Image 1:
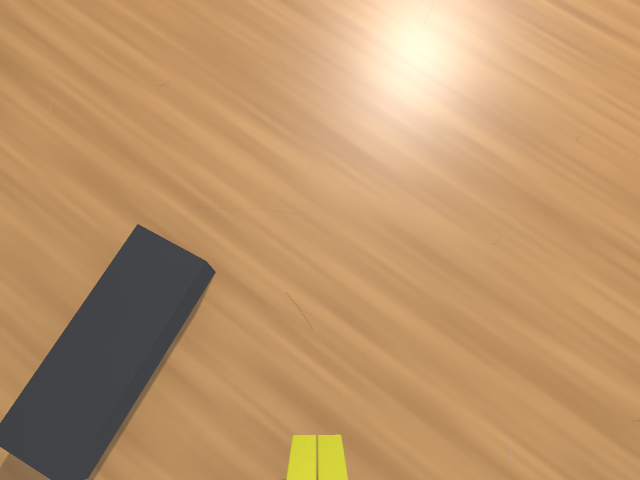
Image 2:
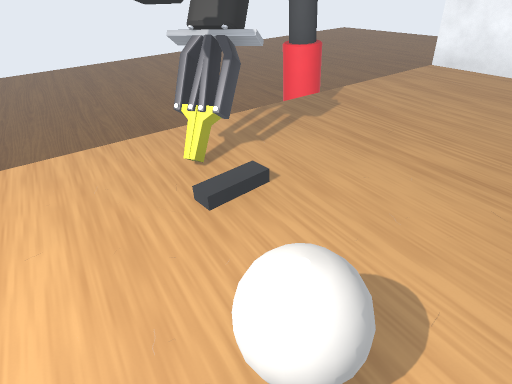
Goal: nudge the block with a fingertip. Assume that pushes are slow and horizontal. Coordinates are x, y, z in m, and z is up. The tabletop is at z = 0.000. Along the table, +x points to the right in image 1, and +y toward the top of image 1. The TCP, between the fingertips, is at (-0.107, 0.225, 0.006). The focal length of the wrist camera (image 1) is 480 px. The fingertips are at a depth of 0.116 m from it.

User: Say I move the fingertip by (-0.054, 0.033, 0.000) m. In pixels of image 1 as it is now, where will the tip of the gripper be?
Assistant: (112, 328)

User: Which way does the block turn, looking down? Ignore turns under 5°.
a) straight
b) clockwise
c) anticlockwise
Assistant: c
